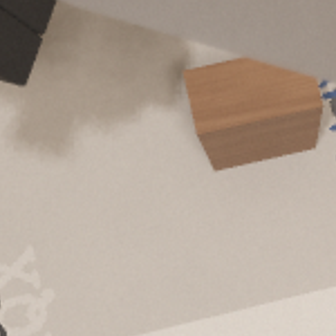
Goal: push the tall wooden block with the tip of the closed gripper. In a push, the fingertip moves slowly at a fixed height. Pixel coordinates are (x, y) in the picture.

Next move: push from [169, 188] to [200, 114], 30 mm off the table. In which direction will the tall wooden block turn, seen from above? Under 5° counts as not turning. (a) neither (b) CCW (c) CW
c
